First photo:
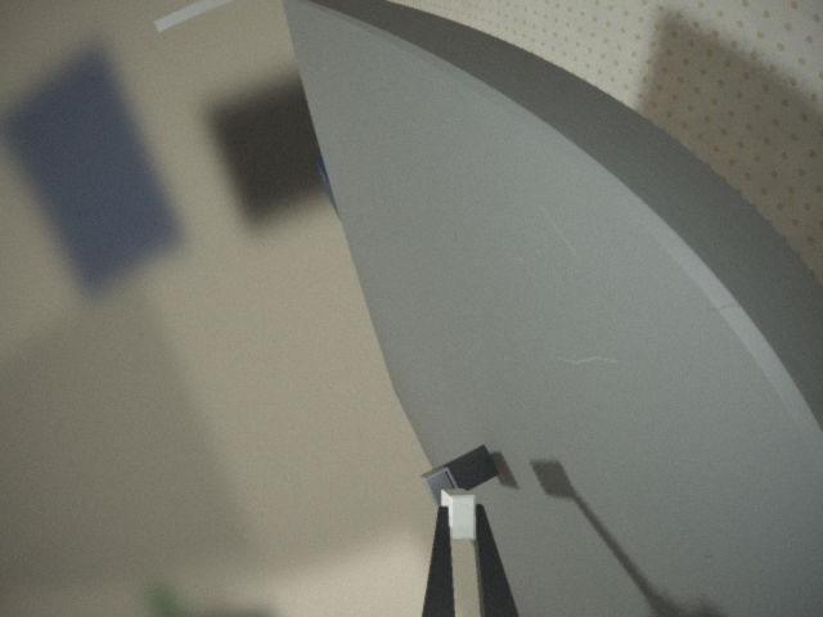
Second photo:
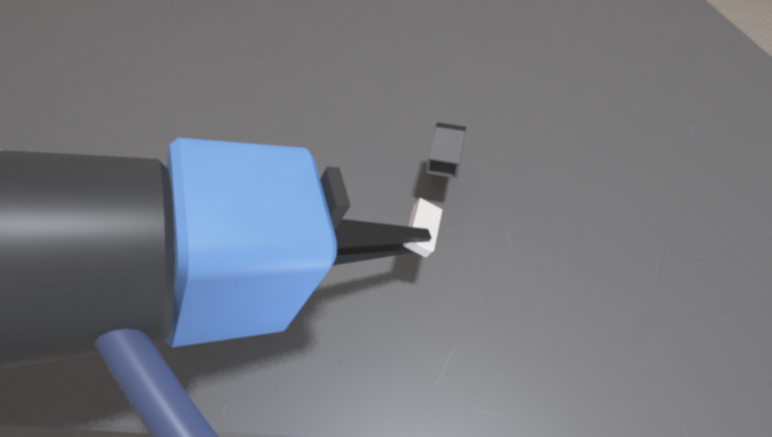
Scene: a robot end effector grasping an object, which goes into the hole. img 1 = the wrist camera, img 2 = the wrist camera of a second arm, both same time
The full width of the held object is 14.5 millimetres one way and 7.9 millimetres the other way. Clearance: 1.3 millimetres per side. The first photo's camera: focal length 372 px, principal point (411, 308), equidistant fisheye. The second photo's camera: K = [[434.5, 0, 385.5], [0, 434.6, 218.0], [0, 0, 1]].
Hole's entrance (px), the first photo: (444, 490)
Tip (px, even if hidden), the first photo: (451, 506)
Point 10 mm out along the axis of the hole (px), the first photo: (446, 491)
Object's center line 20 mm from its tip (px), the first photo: (458, 513)
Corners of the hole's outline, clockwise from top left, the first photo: (427, 479), (446, 470), (461, 500), (442, 510)
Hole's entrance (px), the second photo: (442, 168)
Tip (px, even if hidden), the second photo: (428, 206)
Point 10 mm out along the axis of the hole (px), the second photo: (440, 178)
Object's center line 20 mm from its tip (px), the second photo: (422, 232)
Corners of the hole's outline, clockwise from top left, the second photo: (429, 159), (456, 163), (454, 176), (428, 172)
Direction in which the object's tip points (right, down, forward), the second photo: [0.23, -0.71, 0.67]
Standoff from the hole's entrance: 38 mm
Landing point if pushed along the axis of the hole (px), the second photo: (437, 164)
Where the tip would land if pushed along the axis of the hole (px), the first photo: (443, 497)
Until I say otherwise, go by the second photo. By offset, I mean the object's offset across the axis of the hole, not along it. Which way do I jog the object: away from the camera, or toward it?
away
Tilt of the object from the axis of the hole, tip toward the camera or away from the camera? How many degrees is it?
0°
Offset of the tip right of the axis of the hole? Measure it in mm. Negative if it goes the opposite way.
-3
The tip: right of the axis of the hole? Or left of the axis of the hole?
Left
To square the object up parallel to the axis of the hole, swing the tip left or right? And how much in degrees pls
0°
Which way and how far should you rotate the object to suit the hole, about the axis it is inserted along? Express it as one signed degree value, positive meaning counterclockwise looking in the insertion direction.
+25°
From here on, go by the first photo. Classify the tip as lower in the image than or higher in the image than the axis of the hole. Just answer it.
Lower
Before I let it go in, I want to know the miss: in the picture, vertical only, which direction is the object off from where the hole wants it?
Down
